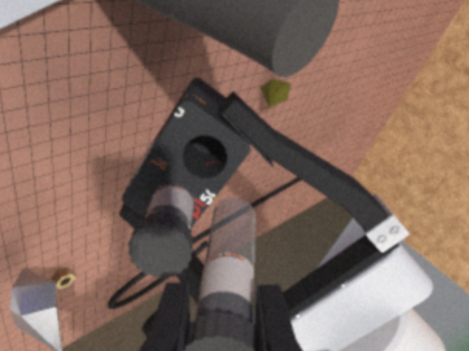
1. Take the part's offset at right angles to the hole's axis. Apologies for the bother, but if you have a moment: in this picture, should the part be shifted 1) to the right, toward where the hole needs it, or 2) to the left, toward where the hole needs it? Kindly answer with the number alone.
2
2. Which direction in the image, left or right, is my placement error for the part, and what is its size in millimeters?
Right, 15.6 mm
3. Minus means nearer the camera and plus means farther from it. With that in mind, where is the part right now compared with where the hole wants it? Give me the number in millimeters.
+27.4 mm
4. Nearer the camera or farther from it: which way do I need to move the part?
Nearer the camera.
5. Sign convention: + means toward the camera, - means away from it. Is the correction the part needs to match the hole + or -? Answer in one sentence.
The correction is +.
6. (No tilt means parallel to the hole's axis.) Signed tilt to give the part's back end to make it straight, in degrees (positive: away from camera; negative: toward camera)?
-6.9°
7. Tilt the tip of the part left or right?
Left
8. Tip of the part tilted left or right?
Right
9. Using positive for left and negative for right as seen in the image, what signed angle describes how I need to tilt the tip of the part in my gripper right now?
3.2°
